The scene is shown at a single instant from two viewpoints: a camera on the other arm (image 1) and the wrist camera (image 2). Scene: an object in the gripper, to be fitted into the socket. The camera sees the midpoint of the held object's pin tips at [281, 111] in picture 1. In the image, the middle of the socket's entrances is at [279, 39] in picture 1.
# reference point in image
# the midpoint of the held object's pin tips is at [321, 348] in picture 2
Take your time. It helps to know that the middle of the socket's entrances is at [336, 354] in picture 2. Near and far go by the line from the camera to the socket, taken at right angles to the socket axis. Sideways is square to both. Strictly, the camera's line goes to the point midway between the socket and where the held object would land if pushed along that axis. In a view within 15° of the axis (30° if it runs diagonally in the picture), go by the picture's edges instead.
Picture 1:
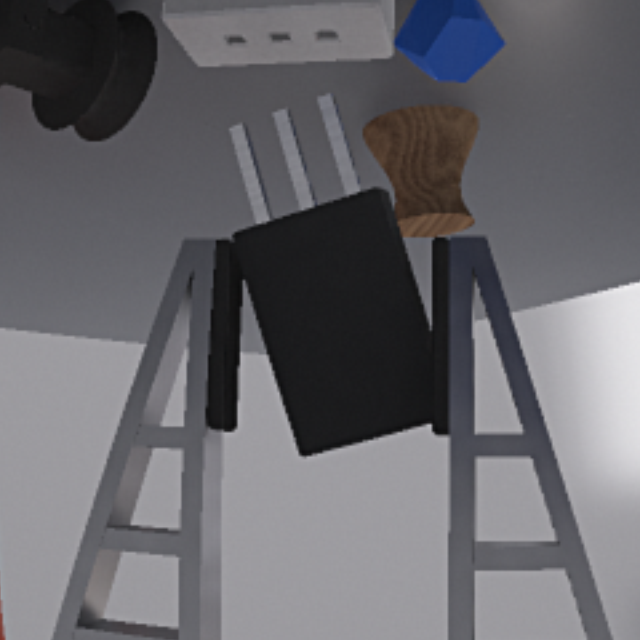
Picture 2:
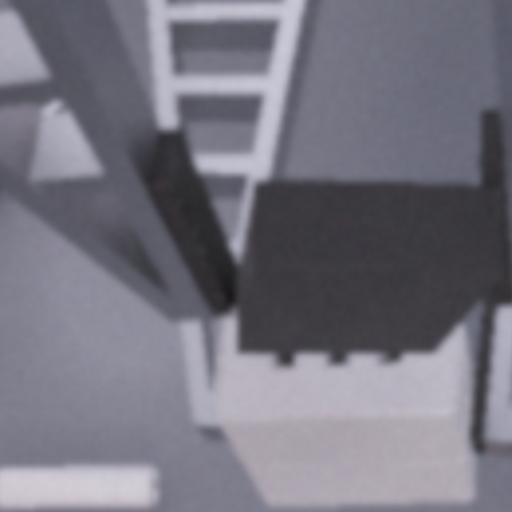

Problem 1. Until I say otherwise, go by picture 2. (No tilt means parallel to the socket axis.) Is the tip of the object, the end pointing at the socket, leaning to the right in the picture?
No
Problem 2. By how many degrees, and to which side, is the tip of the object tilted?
10° to the left
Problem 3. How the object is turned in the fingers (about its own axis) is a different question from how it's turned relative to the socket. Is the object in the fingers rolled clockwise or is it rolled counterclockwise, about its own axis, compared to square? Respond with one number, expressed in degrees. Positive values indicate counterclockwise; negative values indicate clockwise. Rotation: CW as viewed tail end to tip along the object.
2
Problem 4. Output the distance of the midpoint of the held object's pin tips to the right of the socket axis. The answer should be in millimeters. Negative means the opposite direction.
-1.2
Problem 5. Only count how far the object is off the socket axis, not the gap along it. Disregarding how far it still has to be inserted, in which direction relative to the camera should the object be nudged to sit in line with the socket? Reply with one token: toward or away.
away
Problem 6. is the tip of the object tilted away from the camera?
yes
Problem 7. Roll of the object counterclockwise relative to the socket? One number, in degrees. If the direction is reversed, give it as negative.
4
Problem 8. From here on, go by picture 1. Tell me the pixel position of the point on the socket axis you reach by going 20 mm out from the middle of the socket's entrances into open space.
[267, 220]
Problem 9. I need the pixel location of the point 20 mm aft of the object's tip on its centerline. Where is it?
[334, 292]
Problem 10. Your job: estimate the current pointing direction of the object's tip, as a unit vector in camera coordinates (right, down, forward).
[-0.30, -0.95, 0.11]
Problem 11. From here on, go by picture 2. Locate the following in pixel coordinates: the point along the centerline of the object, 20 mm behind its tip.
[349, 288]
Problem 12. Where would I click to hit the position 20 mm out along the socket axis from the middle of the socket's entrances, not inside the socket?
[298, 245]
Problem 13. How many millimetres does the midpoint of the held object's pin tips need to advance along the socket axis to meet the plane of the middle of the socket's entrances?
7.1 mm
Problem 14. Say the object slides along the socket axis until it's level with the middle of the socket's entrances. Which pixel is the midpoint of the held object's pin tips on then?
[334, 383]
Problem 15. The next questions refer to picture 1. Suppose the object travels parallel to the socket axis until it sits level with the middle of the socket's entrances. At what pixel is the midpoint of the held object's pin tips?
[285, 51]
